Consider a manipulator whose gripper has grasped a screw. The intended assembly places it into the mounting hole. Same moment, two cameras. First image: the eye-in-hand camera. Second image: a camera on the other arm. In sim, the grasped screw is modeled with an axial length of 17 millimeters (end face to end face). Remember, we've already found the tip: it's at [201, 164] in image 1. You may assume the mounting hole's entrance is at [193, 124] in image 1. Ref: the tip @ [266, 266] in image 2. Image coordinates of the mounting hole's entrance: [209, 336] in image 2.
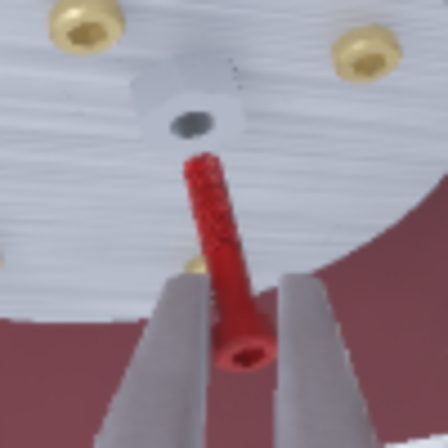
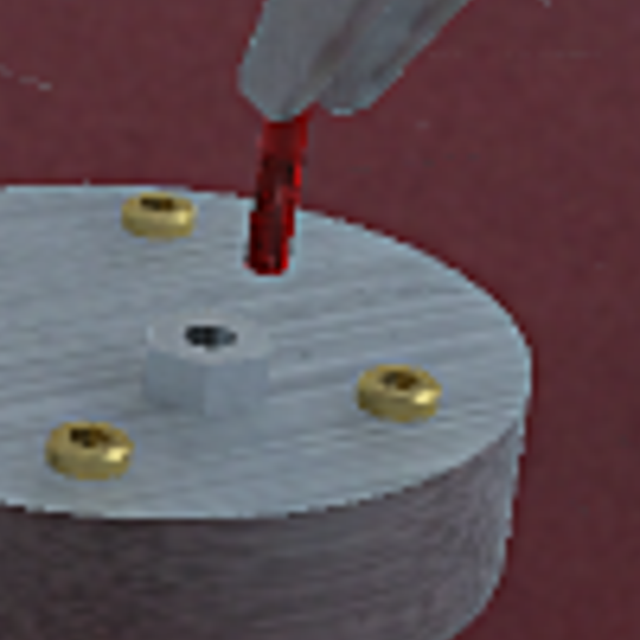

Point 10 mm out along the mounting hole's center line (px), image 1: [215, 232]
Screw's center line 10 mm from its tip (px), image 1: [228, 276]
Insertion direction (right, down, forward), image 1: [-0.19, -0.80, 0.57]
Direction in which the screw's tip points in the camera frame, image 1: [-0.22, -0.76, 0.61]
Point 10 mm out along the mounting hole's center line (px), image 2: [222, 198]
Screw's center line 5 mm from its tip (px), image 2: [275, 197]
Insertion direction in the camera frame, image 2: [0.00, 0.86, 0.52]
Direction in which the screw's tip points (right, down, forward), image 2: [-0.02, 0.83, 0.56]
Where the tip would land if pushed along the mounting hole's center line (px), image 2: [257, 351]
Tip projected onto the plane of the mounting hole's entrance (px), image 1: [187, 97]
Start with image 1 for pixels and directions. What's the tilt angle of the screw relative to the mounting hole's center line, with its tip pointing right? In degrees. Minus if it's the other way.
-2
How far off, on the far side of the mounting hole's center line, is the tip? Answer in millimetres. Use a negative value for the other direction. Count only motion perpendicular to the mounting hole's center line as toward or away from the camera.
-4
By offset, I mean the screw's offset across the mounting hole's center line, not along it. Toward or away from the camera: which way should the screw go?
Away from the camera
